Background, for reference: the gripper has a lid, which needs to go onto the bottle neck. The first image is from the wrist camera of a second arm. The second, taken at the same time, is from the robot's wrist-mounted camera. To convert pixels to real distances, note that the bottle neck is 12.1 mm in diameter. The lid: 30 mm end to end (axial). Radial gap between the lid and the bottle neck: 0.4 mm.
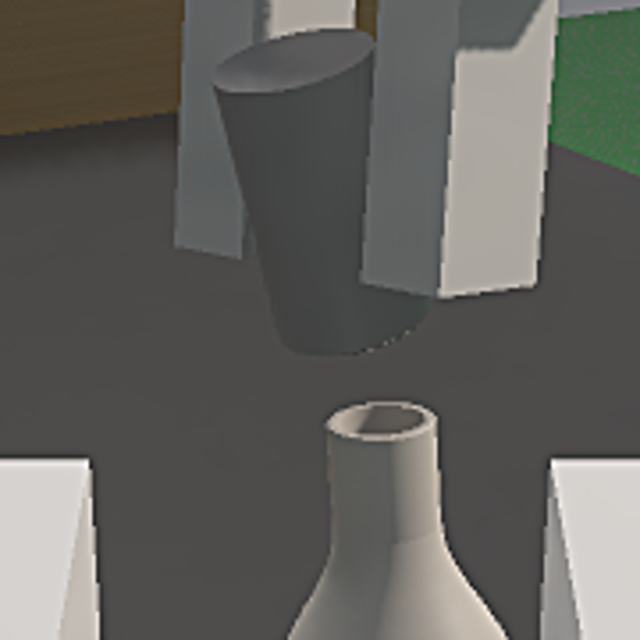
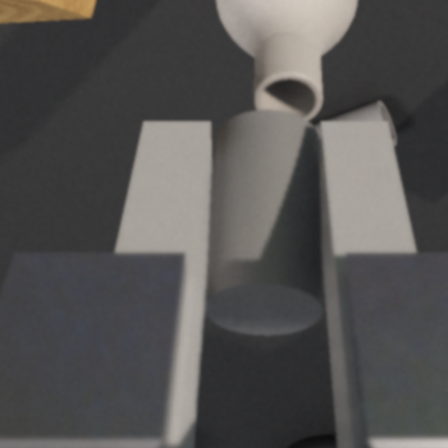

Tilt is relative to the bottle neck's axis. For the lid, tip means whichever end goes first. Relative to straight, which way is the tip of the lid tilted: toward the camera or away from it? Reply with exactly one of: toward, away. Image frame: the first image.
away
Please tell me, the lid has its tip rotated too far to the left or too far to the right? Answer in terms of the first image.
Too far to the right.
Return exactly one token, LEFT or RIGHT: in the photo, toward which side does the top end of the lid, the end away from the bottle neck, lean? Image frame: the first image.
LEFT
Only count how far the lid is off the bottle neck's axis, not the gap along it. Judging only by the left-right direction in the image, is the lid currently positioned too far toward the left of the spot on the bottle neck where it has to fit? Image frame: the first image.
Yes
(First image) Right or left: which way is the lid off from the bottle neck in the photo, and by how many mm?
Left, 2 mm
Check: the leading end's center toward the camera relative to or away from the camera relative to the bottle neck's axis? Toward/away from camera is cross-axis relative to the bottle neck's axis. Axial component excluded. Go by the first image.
away
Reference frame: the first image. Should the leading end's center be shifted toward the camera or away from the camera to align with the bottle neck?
toward
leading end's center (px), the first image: (354, 319)
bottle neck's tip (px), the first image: (380, 420)
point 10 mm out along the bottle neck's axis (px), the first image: (375, 333)
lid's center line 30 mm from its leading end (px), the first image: (293, 63)
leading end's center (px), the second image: (267, 140)
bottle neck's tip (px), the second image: (288, 100)
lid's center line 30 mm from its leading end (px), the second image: (263, 308)
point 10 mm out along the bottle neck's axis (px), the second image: (288, 139)
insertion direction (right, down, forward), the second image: [0.01, -0.65, 0.76]
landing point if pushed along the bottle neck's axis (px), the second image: (268, 98)
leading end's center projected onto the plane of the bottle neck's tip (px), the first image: (360, 413)
